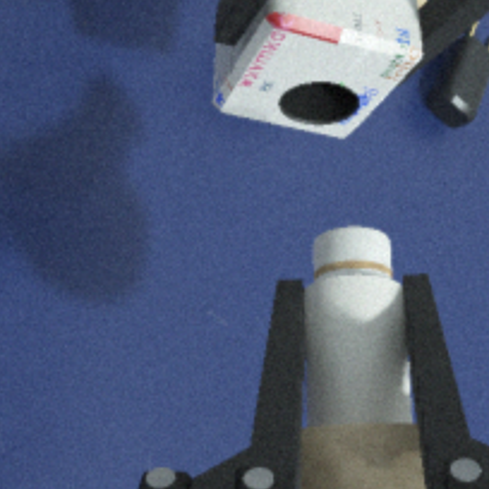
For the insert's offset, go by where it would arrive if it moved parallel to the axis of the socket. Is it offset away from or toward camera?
Toward
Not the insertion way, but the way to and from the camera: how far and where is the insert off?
9 mm too close to the camera
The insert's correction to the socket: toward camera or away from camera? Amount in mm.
Away from camera, 9 mm.
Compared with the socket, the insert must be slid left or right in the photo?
Left
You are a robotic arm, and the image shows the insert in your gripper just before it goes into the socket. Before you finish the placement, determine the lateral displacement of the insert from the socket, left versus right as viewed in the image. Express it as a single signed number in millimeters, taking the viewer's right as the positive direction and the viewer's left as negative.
+6 mm
